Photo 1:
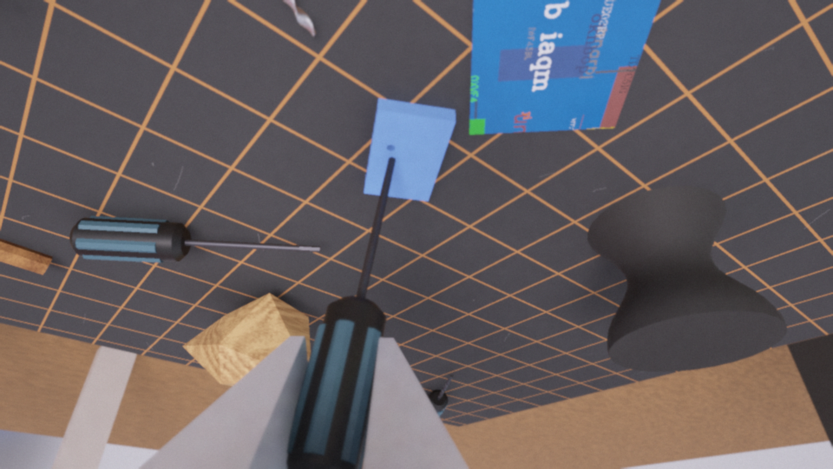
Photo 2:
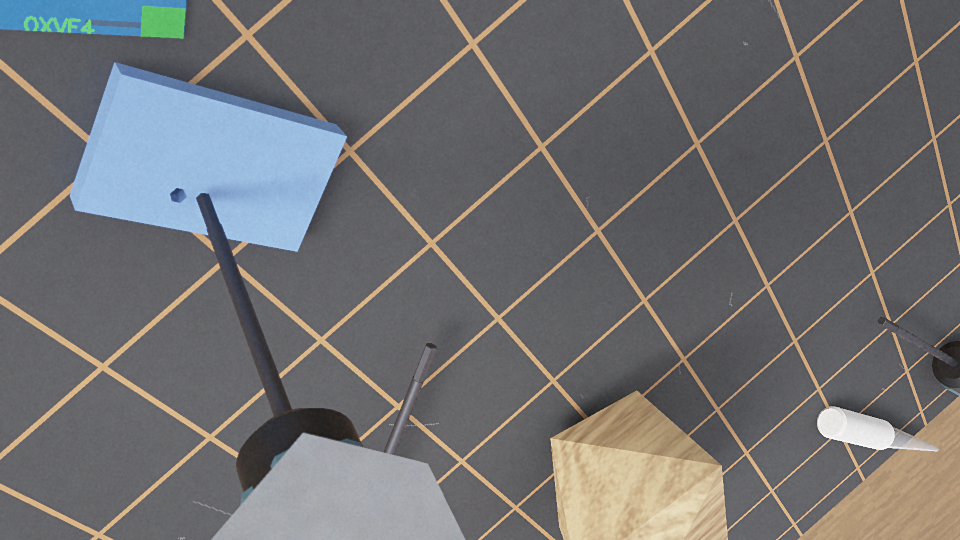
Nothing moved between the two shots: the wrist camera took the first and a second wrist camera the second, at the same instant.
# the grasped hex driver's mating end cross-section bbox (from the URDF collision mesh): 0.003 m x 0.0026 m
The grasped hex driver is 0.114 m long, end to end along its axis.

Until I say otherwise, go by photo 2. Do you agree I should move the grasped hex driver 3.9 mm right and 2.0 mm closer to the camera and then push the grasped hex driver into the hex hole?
No. That move goes the wrong way. Swing the grasped hex driver's tail end 5.6° right and 5.2° closer to the camera, pivoting on its tip. Turn it 9.5° clockwise, as seen from its tail end. Move the grasped hex driver 3.9 mm left and 2.0 mm closer to the camera. Then push it straight in.
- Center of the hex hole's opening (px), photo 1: (390, 147)
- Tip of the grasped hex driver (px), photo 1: (392, 159)
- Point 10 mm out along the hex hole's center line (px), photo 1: (389, 167)
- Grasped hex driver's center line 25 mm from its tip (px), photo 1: (380, 209)
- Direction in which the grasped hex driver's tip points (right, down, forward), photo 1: [0.14, -0.80, 0.58]
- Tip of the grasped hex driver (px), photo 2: (203, 198)
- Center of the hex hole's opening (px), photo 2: (178, 195)
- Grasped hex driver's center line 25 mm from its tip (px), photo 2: (232, 278)
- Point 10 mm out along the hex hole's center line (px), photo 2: (191, 220)
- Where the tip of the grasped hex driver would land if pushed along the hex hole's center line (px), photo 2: (201, 194)
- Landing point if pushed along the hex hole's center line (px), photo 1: (392, 155)

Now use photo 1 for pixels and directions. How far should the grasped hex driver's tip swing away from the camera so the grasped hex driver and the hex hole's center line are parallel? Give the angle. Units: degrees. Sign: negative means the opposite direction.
-1.3

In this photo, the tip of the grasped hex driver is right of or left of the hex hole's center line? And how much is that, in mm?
0.8 mm right
